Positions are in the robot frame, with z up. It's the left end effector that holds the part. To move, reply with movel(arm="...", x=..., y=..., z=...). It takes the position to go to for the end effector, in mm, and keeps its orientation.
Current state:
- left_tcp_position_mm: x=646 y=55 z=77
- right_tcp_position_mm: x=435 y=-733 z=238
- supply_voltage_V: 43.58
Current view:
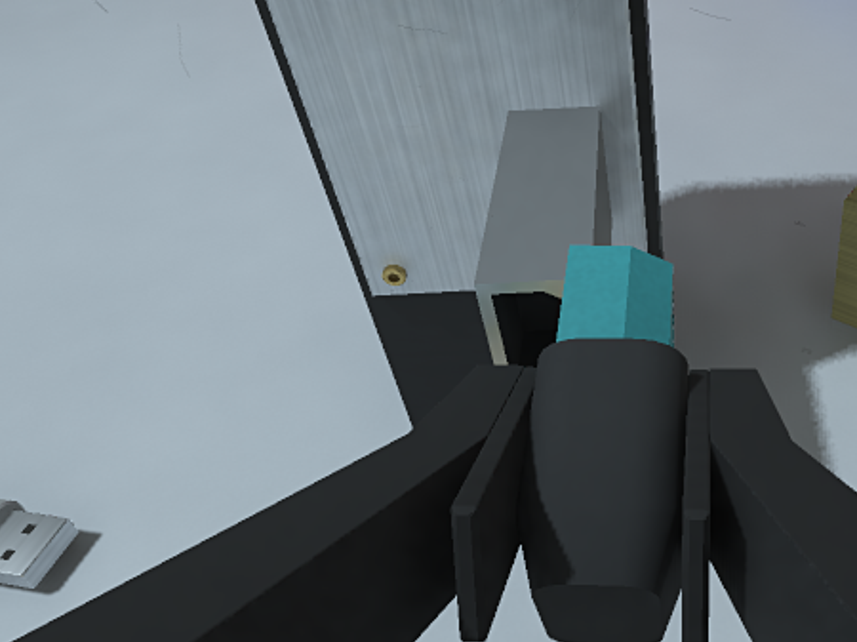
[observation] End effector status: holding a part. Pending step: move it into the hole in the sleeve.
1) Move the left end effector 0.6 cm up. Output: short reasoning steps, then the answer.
Now at x=646 y=55 z=77
Move by x=0 y=0 z=6
x: 646 + 0 = 646
y: 55 + 0 = 55
z: 77 + 6 = 83
Answer: movel(arm="left", x=646, y=55, z=83)
